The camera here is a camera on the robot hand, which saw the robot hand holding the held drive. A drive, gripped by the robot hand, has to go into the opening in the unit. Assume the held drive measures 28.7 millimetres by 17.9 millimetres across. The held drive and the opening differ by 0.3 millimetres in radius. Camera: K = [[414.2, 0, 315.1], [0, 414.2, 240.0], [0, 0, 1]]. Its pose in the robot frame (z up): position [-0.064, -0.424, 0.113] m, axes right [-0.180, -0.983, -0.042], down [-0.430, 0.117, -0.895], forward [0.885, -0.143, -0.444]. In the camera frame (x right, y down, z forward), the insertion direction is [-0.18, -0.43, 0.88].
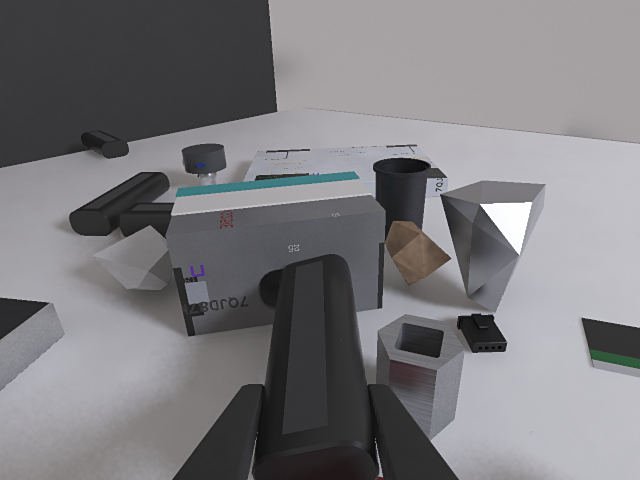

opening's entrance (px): [294, 287]
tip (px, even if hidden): [315, 276]
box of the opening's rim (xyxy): [259, 266, 328, 308]
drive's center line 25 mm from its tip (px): [315, 312]
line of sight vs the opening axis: 33.1 deg
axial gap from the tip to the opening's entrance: 0.003 m
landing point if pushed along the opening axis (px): [314, 272]
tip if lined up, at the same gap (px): [295, 291]
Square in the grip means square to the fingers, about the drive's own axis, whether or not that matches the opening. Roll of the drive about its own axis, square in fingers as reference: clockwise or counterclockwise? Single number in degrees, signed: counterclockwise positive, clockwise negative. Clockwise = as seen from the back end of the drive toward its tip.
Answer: +15.8
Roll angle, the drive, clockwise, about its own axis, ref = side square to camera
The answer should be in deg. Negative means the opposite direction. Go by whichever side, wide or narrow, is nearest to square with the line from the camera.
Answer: -15.9
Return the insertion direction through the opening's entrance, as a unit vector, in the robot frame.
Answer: [1.00, 0.00, 0.00]
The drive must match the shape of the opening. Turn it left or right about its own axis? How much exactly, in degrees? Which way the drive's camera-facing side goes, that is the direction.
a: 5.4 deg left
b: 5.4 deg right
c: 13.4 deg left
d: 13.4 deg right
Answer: d
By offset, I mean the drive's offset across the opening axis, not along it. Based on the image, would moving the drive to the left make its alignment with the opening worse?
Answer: No
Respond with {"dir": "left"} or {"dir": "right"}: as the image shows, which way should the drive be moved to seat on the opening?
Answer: {"dir": "left"}
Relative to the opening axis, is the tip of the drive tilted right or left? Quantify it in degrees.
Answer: 10.1 deg right
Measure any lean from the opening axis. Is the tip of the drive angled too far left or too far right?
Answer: Too far right
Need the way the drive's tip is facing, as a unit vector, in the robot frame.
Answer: [0.98, -0.18, 0.00]
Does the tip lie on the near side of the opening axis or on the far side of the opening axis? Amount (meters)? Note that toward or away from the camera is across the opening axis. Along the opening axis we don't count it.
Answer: 0.004 m to the near side
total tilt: 10.4 deg
